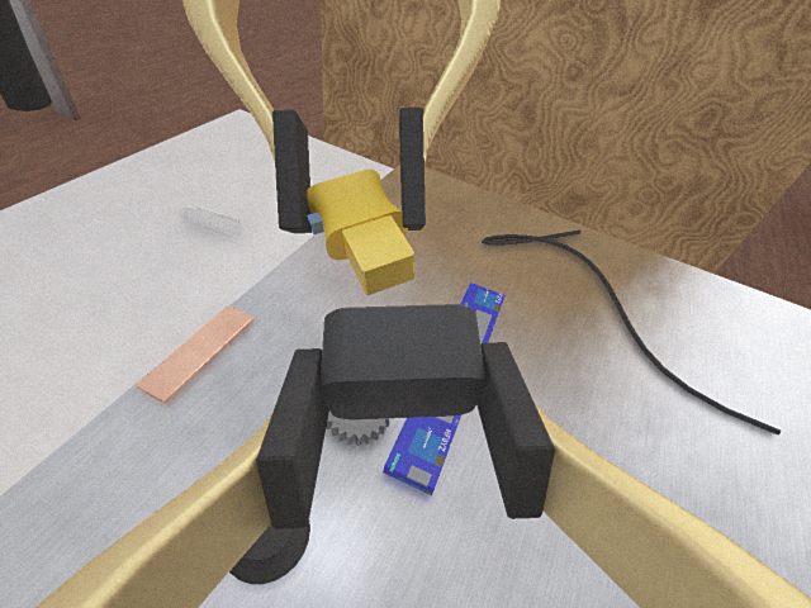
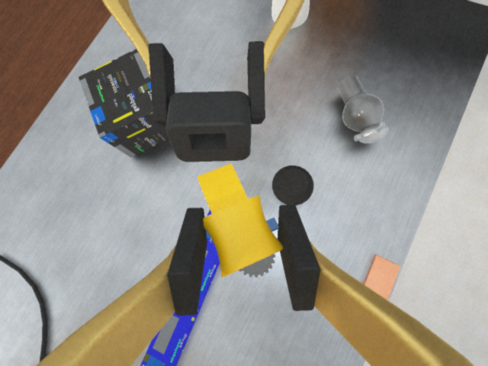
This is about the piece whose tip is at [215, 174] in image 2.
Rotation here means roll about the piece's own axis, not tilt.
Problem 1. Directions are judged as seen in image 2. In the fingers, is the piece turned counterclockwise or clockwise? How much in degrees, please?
clockwise, 1°
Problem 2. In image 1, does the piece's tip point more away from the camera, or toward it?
toward
